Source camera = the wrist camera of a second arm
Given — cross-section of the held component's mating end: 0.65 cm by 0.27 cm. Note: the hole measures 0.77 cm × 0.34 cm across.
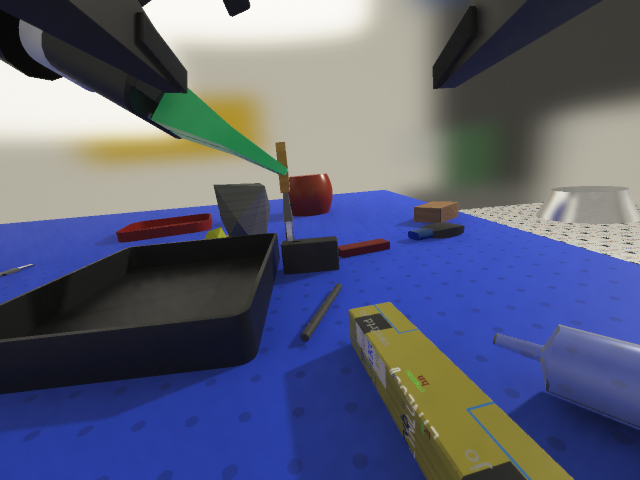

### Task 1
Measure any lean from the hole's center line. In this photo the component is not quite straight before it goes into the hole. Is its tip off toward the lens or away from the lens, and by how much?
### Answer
Toward the lens, 9°

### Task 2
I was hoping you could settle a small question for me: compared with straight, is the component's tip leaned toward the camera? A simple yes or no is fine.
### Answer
Yes

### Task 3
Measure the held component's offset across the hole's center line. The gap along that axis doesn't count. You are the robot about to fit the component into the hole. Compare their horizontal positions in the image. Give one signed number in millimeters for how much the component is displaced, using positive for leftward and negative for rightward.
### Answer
+4 mm

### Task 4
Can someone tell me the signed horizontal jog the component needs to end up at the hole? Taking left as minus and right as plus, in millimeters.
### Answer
+4 mm
